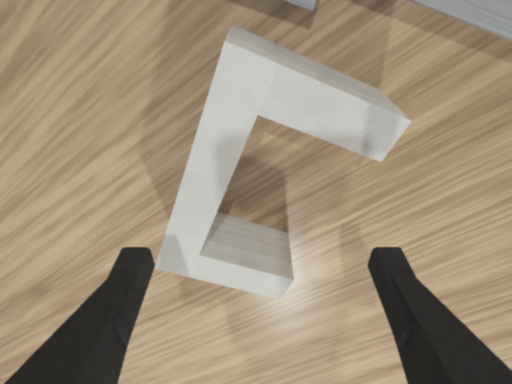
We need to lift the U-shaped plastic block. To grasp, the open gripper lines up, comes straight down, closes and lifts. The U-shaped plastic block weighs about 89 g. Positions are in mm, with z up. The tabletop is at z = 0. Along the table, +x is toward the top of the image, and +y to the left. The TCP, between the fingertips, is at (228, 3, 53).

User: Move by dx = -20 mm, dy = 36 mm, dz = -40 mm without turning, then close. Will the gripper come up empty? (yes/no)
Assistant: no

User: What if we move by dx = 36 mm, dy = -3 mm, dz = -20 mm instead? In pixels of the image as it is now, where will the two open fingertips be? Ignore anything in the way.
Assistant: (158, 131) and (386, 131)

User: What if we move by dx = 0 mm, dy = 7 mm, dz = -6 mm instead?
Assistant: (139, 243) and (345, 243)

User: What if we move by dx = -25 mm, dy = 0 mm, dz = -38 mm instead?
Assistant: (184, 233) and (334, 232)

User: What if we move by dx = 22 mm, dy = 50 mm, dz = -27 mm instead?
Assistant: (23, 157) and (221, 157)

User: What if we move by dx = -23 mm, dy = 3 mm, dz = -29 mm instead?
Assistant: (174, 243) and (332, 243)

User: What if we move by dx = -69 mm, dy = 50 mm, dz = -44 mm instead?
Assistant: (112, 279) and (235, 279)
